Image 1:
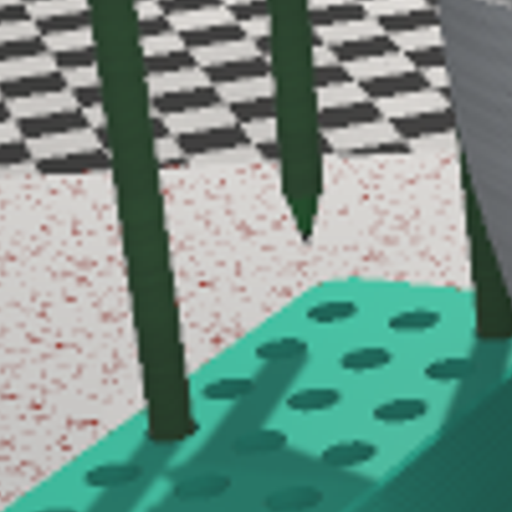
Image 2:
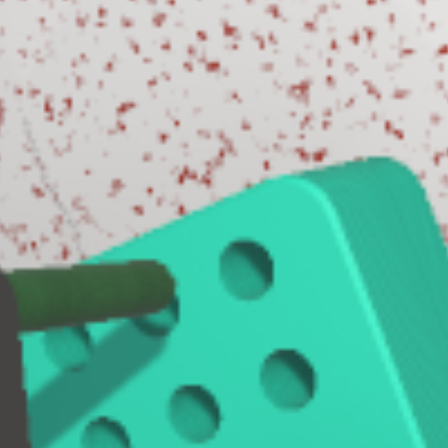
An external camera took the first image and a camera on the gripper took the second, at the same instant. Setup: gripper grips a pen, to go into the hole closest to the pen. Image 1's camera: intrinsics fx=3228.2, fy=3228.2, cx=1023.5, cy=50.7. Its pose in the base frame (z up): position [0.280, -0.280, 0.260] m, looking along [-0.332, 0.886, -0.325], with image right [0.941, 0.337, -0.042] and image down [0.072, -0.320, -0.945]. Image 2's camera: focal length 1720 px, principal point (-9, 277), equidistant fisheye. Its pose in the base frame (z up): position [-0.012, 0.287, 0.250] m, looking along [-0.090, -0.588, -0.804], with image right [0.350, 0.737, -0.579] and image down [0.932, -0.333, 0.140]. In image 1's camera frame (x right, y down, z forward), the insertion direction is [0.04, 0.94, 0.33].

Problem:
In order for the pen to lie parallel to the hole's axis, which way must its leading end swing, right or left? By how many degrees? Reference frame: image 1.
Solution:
right, 2°
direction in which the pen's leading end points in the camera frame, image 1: [0.04, 0.98, 0.17]
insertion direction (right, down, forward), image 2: [0.58, -0.14, 0.80]
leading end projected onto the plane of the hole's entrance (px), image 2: (223, 269)
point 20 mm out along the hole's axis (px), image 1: (319, 206)
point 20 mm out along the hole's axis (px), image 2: (177, 290)

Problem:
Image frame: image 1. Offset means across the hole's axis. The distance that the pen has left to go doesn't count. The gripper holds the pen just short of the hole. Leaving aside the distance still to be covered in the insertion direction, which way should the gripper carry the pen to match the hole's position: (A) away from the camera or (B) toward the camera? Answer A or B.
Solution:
A

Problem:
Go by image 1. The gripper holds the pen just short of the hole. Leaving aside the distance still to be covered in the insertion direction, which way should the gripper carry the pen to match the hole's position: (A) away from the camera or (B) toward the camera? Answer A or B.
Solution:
A

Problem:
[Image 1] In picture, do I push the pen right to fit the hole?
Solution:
Yes
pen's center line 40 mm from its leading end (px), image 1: (289, 19)
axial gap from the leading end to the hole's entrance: 14.1 mm
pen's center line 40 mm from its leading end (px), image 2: (42, 299)
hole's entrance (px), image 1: (332, 311)
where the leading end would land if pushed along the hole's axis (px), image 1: (315, 318)
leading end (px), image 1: (306, 244)
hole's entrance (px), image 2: (246, 270)

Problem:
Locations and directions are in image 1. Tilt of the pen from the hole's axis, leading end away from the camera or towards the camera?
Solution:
towards
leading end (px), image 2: (175, 283)
